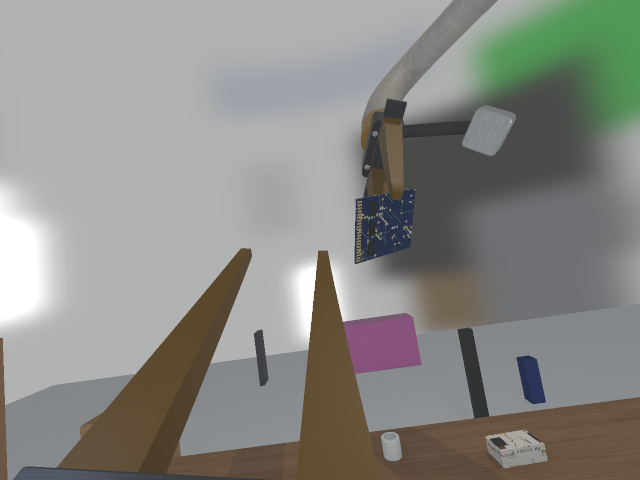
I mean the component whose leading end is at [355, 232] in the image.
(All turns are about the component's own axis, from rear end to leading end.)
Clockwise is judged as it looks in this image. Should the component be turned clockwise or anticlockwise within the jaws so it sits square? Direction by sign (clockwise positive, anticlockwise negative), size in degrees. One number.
18
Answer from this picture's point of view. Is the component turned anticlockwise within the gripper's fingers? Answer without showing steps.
yes
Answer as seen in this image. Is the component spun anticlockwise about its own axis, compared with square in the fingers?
yes
